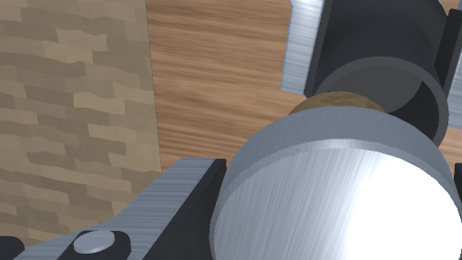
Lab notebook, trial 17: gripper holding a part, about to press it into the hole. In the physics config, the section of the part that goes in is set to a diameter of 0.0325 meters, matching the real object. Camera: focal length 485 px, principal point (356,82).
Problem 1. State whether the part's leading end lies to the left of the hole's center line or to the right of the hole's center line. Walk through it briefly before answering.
Leading end at (338,142), hole at (378,120)
Gap along the axis ≈ 19.2 mm
Pushed straight in, it lands at (339,102)
Its miss has a component of 38.6 px left
Scale that way ≈ 3.66 px/mm
Offset = 38.6 / 3.66 = 10.5 mm
So: Left

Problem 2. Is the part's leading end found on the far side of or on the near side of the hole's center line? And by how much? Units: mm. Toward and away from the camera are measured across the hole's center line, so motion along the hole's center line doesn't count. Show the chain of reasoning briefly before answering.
Leading end at (338,142), hole at (378,120)
Gap along the axis ≈ 19.2 mm
Pushed straight in, it lands at (339,102)
Its miss has a component of 19.2 px to the near side
Scale that way ≈ 3.18 px/mm
Offset = 19.2 / 3.18 = 6.0 mm
So: 6.0 mm to the near side

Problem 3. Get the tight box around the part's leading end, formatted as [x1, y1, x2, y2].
[279, 91, 395, 187]

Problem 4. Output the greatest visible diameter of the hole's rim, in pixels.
121

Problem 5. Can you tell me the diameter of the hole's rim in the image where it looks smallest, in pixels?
103

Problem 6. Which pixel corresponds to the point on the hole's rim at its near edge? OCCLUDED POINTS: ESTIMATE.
(378,65)

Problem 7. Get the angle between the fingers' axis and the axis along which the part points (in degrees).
15

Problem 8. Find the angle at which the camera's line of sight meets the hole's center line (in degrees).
31

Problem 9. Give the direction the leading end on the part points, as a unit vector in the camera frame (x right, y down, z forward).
[-0.04, -0.47, 0.88]

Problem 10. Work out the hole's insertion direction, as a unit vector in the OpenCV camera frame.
[-0.01, -0.44, 0.90]

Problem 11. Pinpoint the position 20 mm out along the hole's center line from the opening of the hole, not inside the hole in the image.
(383,163)

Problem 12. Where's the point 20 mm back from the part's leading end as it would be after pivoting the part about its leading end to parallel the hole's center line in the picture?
(335,198)
